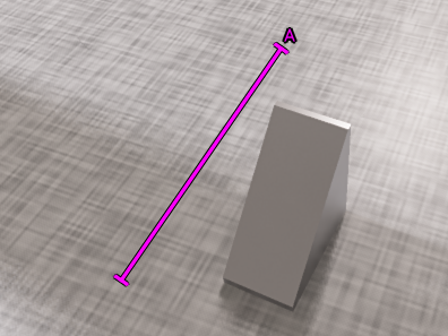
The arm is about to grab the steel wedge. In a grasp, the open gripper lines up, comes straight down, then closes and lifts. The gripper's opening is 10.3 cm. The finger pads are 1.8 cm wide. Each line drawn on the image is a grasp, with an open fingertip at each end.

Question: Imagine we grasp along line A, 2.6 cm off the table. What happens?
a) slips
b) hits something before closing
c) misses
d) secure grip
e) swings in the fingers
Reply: c
